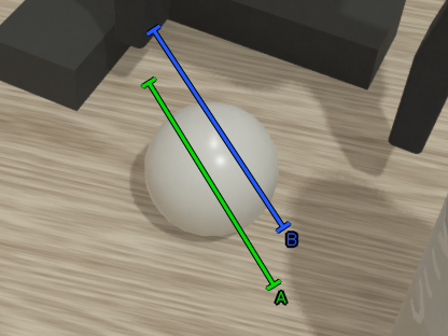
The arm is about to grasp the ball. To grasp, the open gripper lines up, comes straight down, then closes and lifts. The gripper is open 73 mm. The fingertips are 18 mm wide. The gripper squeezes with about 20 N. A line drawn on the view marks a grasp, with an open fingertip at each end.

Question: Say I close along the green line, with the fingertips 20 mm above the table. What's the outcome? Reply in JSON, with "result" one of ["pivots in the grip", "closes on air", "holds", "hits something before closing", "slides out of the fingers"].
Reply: {"result": "holds"}
